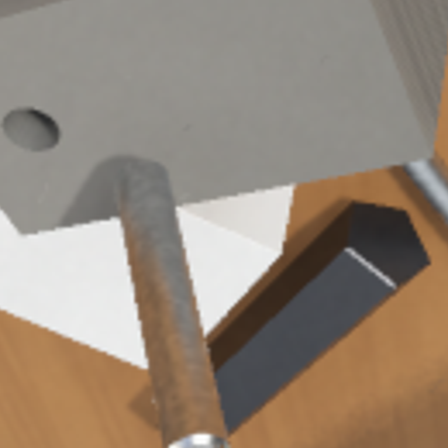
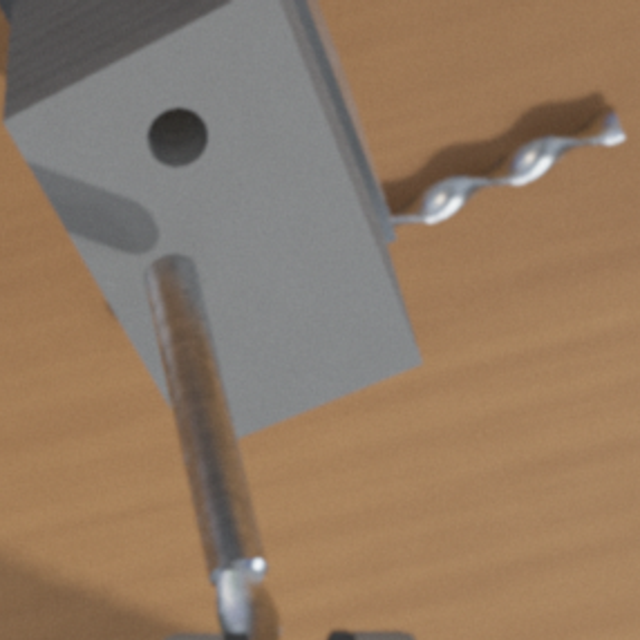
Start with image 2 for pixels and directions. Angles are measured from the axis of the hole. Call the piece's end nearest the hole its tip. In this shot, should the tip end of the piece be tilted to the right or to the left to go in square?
It should be tilted to the right.
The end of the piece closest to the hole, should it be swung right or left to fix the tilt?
It should be swung right.
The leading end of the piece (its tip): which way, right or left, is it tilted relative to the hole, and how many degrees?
Left, 6°
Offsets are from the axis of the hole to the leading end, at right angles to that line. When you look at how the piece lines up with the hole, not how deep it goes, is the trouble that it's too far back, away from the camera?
Yes
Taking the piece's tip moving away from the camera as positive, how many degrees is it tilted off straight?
-19°
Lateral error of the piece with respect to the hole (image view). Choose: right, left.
Left
